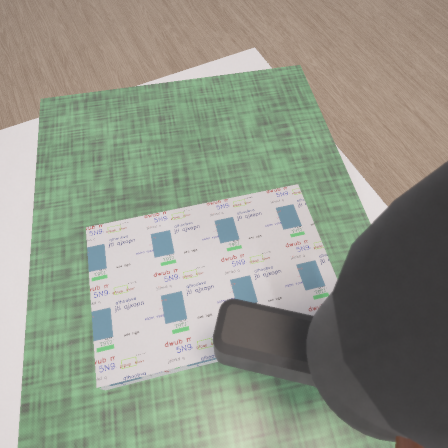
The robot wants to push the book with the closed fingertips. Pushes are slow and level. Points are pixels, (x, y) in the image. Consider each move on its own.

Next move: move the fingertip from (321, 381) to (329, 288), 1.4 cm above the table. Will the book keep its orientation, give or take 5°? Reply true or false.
false

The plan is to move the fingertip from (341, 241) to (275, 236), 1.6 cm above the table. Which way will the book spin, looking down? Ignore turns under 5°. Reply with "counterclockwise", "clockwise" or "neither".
counterclockwise

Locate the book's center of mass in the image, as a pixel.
(211, 276)
